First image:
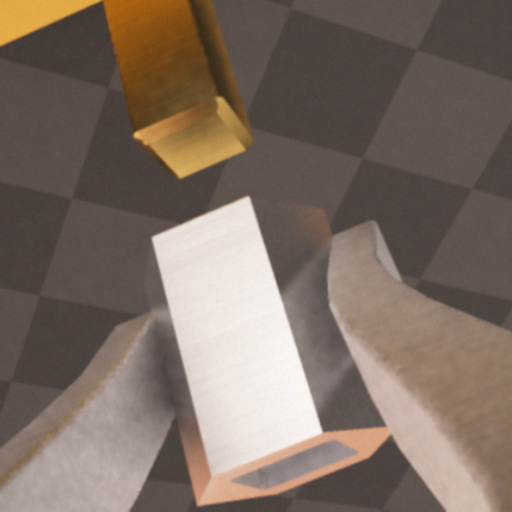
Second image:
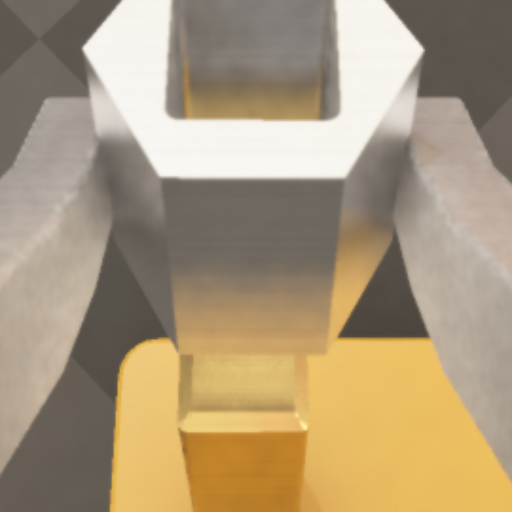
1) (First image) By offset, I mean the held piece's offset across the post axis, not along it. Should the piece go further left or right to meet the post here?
left
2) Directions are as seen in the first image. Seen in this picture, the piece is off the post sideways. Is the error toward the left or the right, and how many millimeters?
Toward the right, 1.0 mm
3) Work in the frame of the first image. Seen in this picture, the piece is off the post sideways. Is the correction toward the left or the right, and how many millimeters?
Toward the left, 1.0 mm
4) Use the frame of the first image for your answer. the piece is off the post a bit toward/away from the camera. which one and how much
away, 7.5 mm
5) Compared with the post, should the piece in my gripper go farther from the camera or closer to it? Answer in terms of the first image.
It should go closer to the camera.
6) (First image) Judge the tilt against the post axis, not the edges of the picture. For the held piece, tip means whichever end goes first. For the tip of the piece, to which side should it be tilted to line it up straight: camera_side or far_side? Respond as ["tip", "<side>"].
["tip", "far_side"]
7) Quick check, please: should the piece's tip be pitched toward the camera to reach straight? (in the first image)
No
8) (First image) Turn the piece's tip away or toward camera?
away
